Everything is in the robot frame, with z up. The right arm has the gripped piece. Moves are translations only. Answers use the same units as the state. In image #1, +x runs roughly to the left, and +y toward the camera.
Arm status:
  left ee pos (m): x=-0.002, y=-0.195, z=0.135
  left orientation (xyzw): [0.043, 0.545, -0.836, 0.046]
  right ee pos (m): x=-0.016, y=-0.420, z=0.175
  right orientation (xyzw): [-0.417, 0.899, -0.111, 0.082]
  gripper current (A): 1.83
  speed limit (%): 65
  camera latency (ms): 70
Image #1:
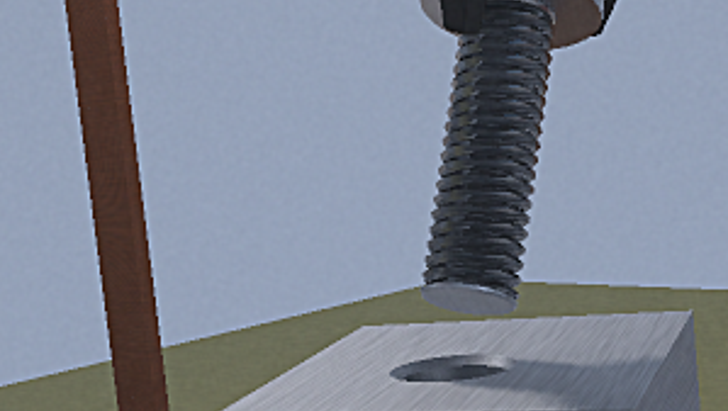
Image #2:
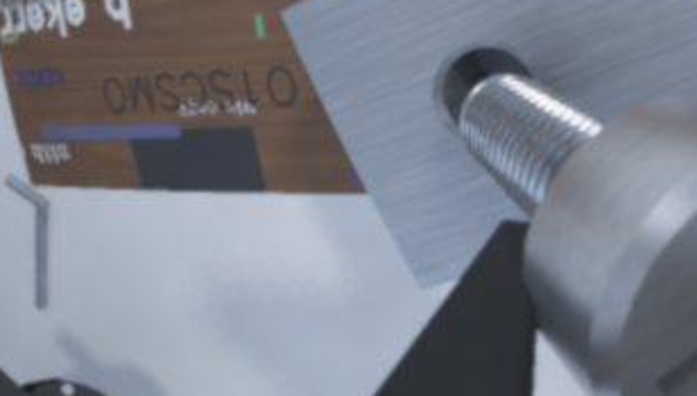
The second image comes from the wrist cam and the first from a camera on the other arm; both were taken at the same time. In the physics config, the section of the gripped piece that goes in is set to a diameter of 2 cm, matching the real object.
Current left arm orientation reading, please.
[0.043, 0.545, -0.836, 0.046]
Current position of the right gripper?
x=-0.016, y=-0.420, z=0.175
